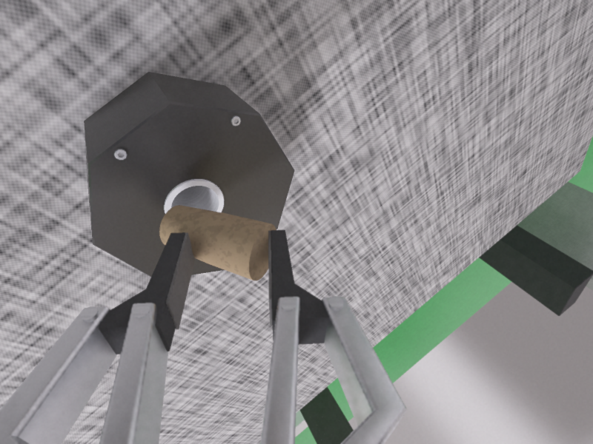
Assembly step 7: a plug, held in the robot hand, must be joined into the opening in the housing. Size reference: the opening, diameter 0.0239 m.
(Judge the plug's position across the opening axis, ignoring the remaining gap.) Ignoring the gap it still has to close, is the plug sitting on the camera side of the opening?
Yes
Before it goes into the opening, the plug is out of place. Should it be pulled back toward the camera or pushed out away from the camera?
Pushed out
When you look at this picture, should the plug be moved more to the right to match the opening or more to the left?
right
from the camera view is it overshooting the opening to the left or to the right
to the left
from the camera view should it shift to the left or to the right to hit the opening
to the right
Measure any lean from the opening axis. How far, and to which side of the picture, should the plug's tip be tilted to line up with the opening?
38° to the right
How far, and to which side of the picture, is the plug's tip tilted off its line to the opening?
38° to the left
